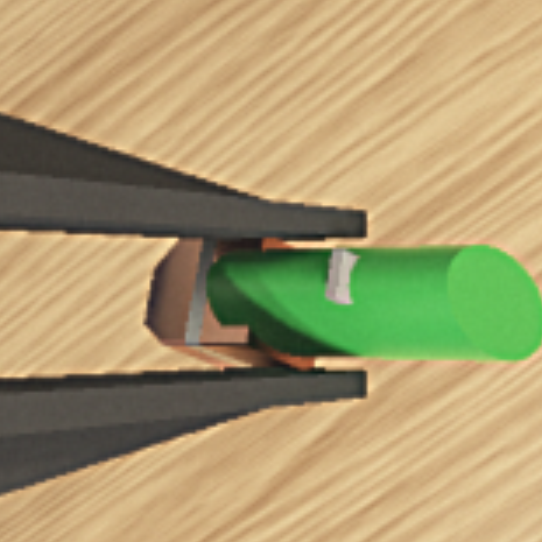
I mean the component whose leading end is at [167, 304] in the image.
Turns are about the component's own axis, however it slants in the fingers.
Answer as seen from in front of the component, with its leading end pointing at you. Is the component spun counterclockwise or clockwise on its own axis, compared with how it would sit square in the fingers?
counterclockwise

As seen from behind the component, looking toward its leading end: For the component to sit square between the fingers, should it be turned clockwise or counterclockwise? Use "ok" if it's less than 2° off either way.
counterclockwise

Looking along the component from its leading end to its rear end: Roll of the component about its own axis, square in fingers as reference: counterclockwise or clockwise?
counterclockwise

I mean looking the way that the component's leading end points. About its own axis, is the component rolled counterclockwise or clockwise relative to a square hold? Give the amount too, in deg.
clockwise, 15°
